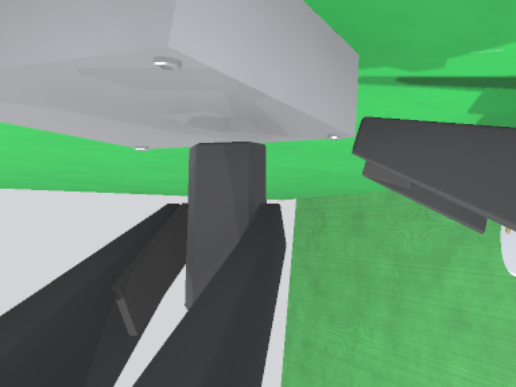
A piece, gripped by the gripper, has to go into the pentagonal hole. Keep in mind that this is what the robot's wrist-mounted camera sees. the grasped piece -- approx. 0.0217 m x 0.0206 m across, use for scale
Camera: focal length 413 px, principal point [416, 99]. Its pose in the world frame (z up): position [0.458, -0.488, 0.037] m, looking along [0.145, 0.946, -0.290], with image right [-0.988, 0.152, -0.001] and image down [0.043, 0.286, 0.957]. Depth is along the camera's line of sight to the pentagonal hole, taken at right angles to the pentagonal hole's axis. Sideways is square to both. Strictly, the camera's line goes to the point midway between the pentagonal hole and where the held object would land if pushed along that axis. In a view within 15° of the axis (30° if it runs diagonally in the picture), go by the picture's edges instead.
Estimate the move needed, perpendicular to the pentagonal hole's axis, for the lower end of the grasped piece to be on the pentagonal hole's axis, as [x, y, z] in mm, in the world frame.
[4.6, 3.0, 0.0]

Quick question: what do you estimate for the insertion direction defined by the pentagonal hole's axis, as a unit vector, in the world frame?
[0.00, 0.00, -1.00]

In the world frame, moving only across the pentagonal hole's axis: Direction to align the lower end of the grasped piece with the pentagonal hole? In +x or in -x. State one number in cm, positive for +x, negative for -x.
0.5

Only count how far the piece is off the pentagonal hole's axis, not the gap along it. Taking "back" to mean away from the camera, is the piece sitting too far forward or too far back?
too far forward

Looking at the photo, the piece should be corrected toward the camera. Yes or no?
No

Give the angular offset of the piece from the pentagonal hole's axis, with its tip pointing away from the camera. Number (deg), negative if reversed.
-5

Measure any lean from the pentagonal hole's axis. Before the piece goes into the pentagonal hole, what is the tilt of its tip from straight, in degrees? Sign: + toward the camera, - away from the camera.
+5°

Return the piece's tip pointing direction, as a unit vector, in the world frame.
[0.05, -0.13, -0.99]

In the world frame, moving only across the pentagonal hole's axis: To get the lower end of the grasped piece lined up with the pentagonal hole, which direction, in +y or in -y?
+y

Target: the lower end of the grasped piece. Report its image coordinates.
[227, 144]

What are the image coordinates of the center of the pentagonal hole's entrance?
[222, 125]

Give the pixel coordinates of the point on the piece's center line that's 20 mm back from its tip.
[226, 213]

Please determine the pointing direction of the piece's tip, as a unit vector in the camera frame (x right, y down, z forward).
[-0.07, -0.98, 0.17]

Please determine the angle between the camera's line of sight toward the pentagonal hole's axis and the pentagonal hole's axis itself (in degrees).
78

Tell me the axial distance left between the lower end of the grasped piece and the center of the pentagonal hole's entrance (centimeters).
0.7

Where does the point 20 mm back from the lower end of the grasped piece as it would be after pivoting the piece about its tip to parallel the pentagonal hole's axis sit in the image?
[217, 214]

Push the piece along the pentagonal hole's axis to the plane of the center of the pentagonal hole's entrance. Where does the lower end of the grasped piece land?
[230, 122]

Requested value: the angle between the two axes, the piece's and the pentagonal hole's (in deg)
8
